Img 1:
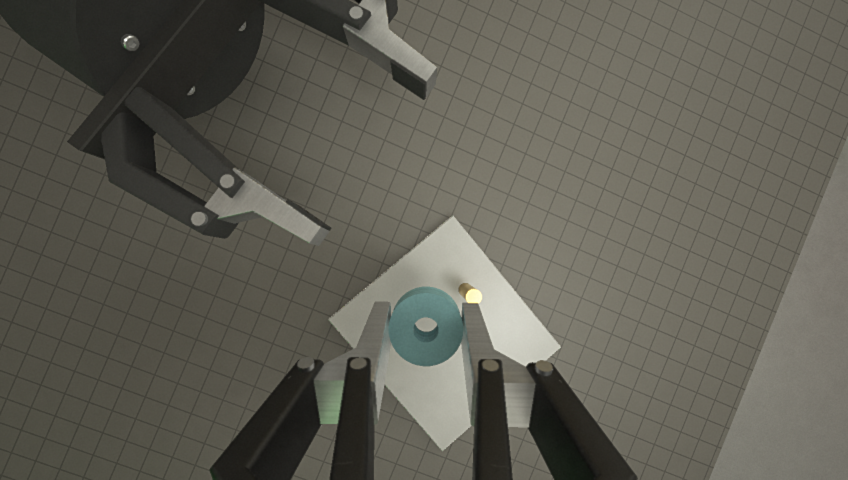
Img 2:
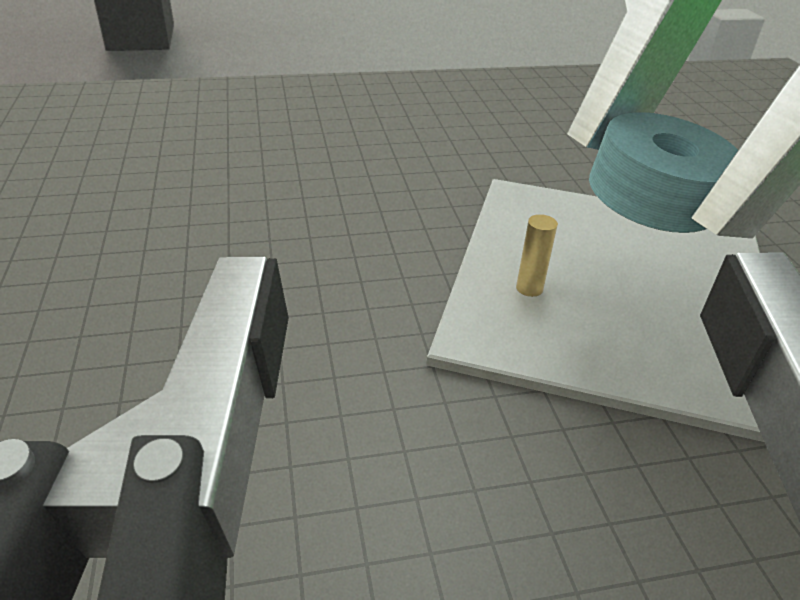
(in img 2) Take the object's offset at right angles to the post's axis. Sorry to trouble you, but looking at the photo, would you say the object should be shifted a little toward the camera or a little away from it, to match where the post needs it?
away
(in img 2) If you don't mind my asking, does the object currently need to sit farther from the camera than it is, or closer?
farther
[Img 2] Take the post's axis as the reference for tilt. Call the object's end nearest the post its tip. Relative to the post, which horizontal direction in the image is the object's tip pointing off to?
Left
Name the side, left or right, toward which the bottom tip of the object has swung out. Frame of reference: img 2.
left
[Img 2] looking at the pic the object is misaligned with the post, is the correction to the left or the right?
to the left
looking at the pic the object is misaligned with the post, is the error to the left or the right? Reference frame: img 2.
to the right
